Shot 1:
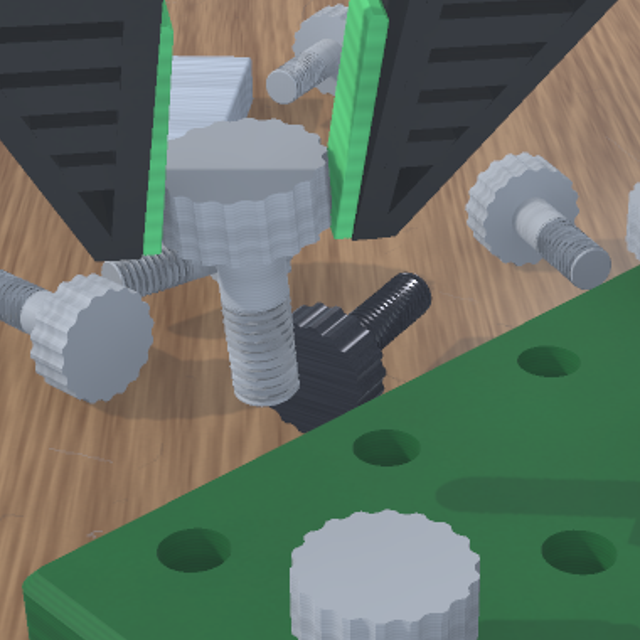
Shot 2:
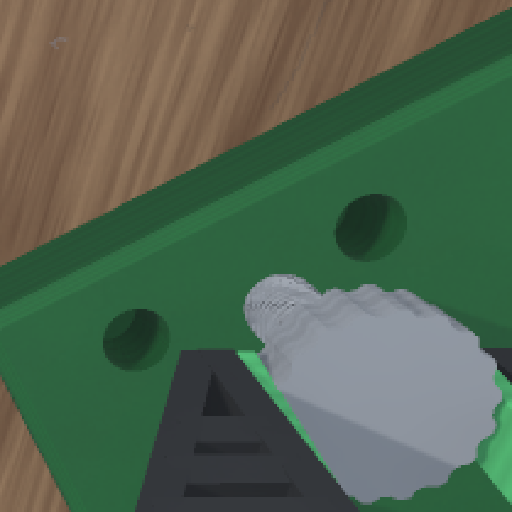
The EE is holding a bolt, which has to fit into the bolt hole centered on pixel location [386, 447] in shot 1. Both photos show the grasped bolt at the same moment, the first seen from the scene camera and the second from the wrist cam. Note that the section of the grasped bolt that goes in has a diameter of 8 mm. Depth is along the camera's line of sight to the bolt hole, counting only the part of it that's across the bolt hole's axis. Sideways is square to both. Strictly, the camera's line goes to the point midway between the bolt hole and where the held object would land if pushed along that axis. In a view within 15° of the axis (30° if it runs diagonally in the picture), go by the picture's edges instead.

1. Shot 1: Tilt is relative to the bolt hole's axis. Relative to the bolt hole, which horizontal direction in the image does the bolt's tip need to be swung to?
Left

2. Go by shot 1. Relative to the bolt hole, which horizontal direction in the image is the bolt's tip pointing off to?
Right

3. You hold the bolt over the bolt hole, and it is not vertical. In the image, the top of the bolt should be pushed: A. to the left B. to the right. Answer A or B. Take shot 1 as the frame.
B

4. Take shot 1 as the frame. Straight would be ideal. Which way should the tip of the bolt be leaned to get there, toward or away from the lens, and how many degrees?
Toward the lens, 6°

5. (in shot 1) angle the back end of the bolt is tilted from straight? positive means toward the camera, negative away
+6°

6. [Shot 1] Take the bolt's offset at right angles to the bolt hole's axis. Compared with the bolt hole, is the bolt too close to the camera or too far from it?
Too close

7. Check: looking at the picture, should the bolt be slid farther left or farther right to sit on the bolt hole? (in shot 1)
Farther right

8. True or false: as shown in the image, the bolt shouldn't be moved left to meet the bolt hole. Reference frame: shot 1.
True
